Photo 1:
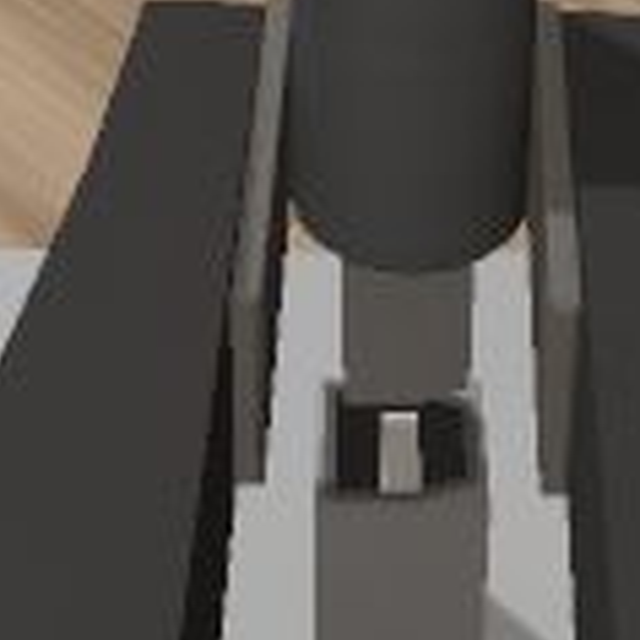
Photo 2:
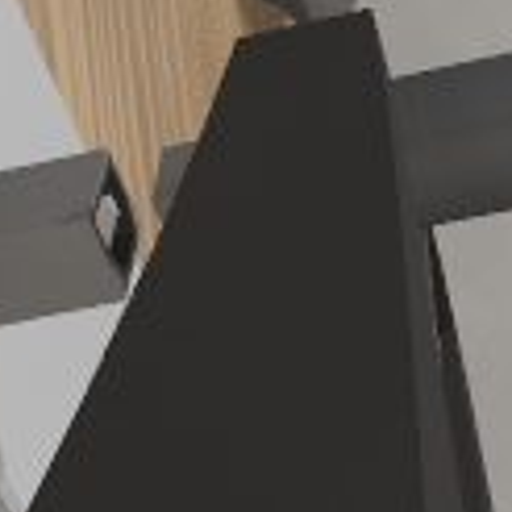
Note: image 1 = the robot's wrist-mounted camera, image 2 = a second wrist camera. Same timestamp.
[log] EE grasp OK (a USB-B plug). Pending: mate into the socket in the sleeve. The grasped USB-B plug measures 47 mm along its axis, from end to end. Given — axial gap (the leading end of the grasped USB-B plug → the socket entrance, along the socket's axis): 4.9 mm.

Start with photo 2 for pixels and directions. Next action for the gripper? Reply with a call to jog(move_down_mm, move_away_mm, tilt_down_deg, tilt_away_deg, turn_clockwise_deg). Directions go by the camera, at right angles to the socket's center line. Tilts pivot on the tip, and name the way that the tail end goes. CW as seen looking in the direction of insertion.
jog(0.8, -1.3, 0, 0, 1)
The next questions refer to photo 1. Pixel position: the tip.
[404, 359]
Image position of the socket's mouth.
[400, 440]
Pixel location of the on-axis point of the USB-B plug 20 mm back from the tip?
[411, 79]
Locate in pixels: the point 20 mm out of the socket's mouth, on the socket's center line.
[407, 169]
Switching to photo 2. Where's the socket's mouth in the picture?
[116, 222]
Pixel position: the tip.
[168, 203]
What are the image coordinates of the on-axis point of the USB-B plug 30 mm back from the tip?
[475, 137]
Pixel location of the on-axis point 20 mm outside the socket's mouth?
[319, 179]
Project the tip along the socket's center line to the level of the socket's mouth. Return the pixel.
[120, 213]
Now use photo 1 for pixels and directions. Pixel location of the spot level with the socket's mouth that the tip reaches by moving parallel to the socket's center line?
[402, 422]
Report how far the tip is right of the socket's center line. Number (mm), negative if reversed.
0.1
